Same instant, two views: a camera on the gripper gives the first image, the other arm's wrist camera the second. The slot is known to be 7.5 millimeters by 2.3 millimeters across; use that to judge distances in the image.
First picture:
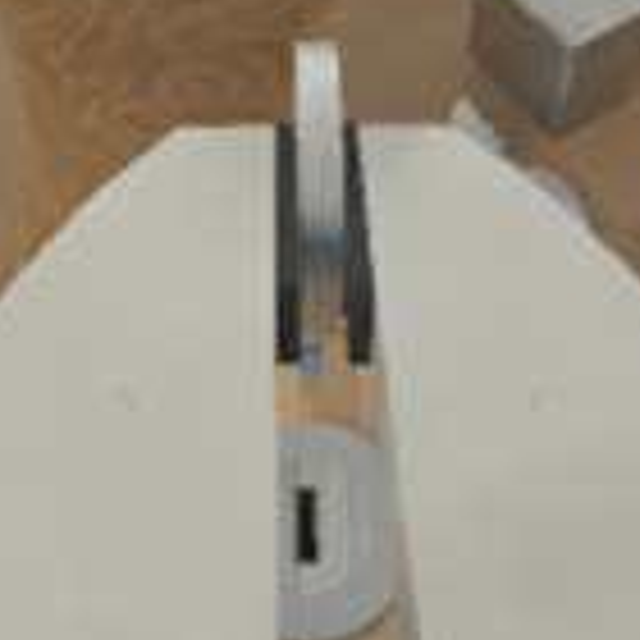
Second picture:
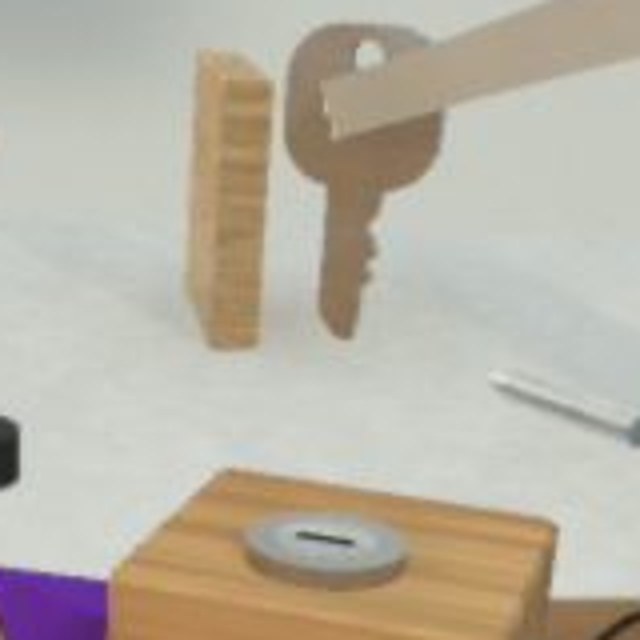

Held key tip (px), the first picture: [309, 386]
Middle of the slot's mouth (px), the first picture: [306, 525]
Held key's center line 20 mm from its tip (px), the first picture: [314, 249]
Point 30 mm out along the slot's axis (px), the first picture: [309, 362]
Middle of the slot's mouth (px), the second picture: [325, 539]
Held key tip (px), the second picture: [345, 337]
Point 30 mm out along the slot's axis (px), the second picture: [345, 308]
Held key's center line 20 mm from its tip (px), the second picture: [359, 171]
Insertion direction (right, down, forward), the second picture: [-0.05, 0.93, 0.37]
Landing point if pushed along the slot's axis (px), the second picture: [327, 539]
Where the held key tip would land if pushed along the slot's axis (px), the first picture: [306, 527]

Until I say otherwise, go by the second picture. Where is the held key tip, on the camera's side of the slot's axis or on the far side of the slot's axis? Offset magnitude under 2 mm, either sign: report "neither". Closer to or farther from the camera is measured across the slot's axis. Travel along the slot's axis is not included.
neither

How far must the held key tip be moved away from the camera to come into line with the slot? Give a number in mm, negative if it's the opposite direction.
+0.1

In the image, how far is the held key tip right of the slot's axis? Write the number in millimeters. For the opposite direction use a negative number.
+0.2

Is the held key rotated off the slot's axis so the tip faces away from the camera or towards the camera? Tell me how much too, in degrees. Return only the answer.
Towards, 0.4°

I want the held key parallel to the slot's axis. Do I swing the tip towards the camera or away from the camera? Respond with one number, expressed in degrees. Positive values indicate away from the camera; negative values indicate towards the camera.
+0.4
